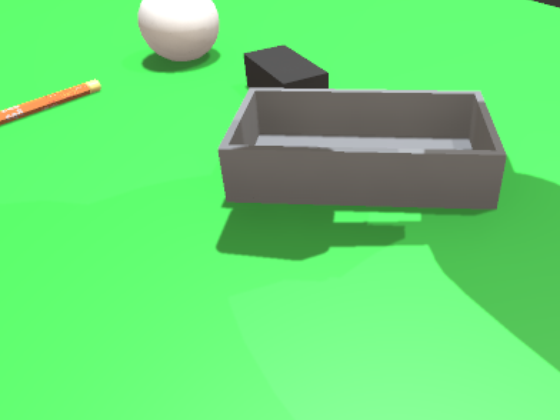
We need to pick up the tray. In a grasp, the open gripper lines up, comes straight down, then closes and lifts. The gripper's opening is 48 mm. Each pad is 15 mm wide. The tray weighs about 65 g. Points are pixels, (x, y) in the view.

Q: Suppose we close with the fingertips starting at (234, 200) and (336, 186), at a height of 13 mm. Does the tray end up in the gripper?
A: No
